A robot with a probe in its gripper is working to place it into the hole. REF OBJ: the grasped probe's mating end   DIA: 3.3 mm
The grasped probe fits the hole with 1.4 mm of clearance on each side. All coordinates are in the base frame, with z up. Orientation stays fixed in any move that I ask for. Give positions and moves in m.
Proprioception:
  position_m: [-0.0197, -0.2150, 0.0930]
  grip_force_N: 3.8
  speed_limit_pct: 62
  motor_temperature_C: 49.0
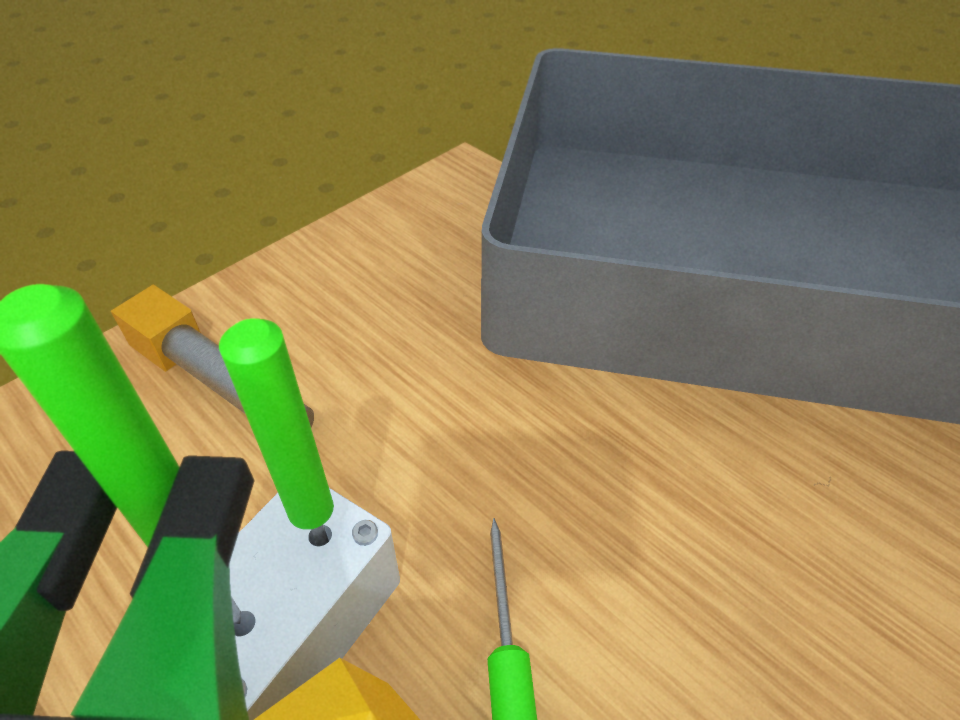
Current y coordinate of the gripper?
-0.2150
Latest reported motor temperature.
49.0 C
